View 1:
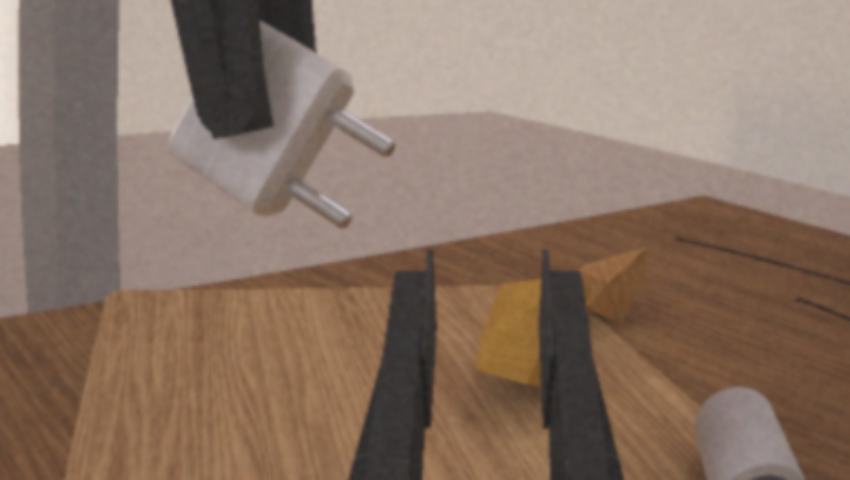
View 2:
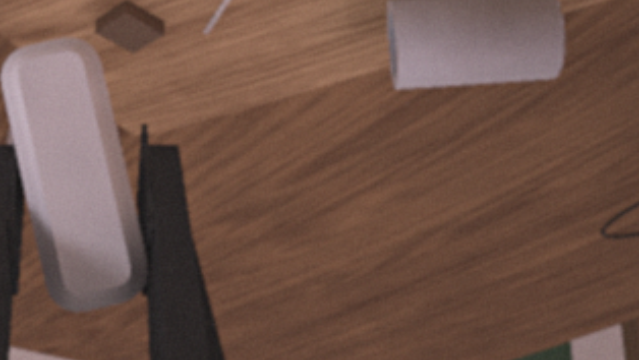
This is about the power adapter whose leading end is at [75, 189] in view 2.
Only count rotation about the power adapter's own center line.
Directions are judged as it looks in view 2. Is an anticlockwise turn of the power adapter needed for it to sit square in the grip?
no

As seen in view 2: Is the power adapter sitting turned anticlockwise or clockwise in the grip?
anticlockwise

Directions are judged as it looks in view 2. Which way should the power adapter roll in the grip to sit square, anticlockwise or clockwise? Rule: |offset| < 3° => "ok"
clockwise

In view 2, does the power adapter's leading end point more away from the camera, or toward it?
away

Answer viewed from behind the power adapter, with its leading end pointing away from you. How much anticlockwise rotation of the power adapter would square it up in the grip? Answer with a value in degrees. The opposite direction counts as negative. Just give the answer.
-13
